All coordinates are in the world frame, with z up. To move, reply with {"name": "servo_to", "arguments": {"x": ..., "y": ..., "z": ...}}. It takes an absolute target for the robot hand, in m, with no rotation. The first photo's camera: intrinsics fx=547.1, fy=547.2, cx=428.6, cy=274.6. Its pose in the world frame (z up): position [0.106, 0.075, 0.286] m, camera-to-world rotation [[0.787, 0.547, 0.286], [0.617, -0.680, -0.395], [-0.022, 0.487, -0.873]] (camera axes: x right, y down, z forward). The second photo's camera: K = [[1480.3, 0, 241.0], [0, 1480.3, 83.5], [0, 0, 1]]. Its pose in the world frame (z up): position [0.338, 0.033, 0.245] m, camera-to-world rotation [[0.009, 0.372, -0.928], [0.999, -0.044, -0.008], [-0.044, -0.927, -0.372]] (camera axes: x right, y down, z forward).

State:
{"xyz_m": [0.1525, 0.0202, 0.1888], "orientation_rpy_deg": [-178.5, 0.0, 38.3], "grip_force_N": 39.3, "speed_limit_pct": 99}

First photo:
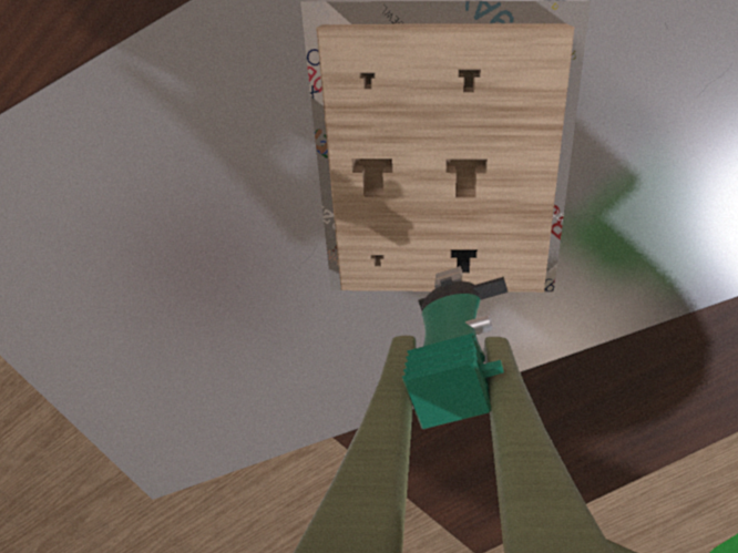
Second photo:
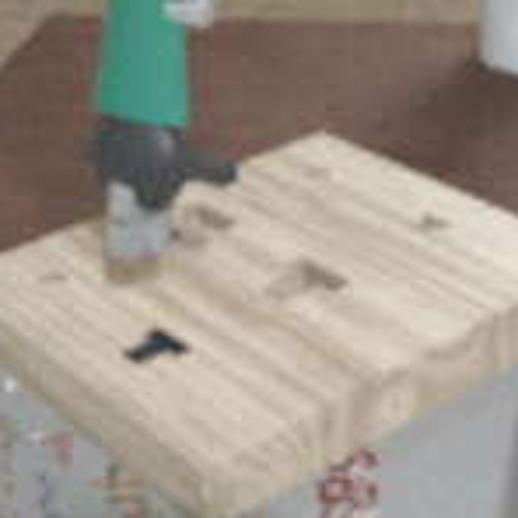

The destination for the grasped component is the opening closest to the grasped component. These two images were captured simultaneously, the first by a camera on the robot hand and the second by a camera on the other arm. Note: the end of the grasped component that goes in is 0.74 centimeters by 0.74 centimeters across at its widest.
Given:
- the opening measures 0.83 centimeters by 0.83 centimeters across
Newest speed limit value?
99%

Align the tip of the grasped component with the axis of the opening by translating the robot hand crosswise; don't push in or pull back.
{"name": "servo_to", "arguments": {"x": 0.1559, "y": 0.0220, "z": 0.1888}}

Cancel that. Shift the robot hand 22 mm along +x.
{"name": "servo_to", "arguments": {"x": 0.1745, "y": 0.0202, "z": 0.1888}}
